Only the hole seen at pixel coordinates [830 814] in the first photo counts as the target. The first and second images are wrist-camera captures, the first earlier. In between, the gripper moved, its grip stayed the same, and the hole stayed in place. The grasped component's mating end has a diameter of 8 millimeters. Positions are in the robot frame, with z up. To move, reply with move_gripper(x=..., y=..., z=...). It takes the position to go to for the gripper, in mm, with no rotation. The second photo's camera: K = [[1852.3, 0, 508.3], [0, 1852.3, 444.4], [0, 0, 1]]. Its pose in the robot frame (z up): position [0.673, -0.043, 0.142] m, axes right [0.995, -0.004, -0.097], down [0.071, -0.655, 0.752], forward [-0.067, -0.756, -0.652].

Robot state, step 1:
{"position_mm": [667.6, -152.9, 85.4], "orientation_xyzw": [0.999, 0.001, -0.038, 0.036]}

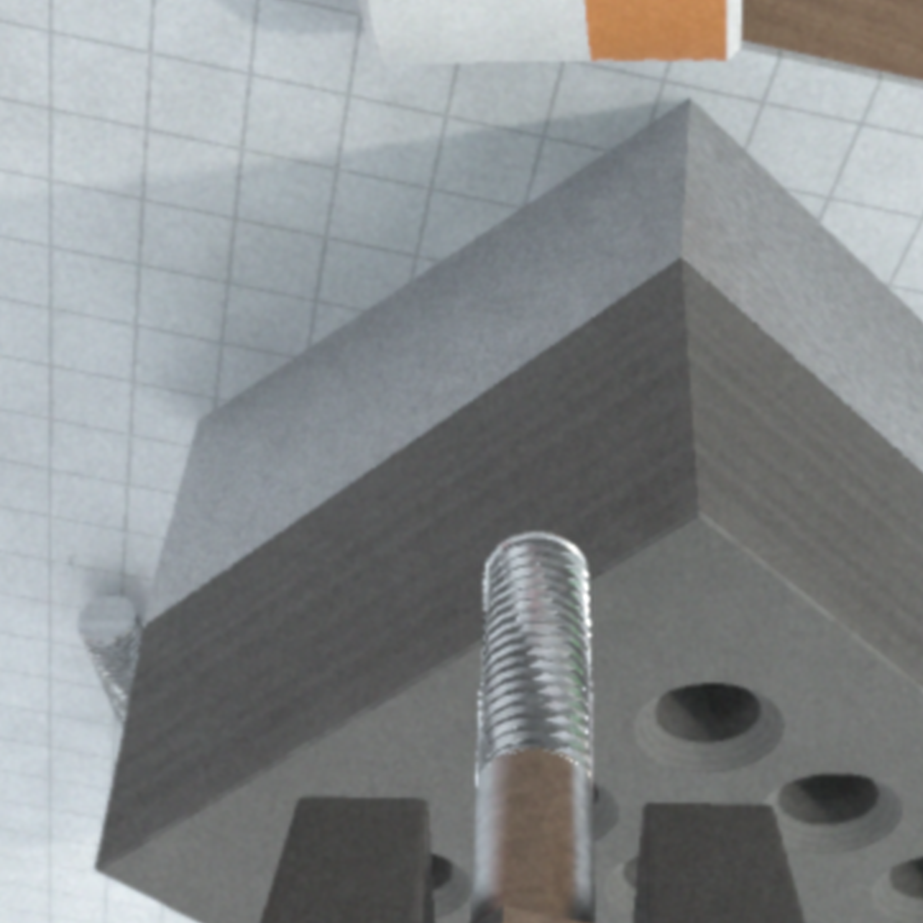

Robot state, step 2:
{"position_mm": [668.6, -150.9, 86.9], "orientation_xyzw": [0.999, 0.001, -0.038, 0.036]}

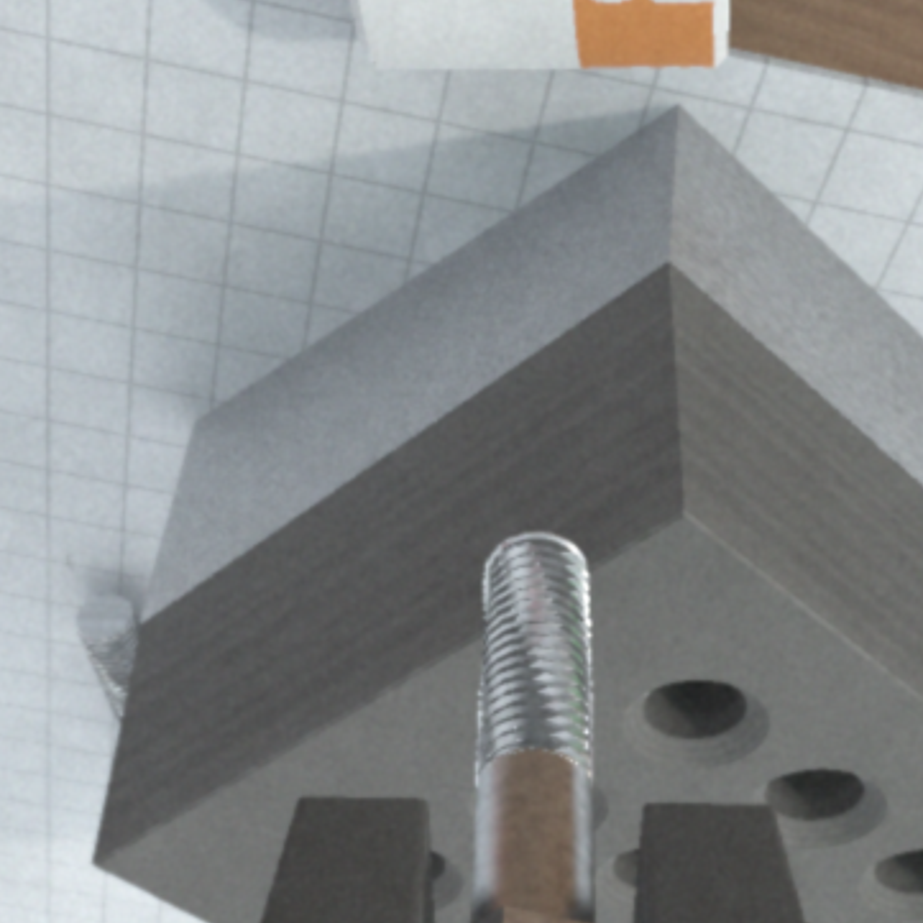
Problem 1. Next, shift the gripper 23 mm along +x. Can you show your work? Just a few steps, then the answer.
Now at [668.6, -150.9, 86.9]
Move by [23.0, 0.0, 0.0]
x: 668.6 + 23.0 = 691.6
y: -150.9 + 0.0 = -150.9
z: 86.9 + 0.0 = 86.9
Final answer: move_gripper(x=691.6, y=-150.9, z=86.9)
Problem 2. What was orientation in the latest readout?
[0.999, 0.001, -0.038, 0.036]
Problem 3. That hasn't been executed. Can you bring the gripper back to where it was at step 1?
move_gripper(x=667.6, y=-152.9, z=85.4)
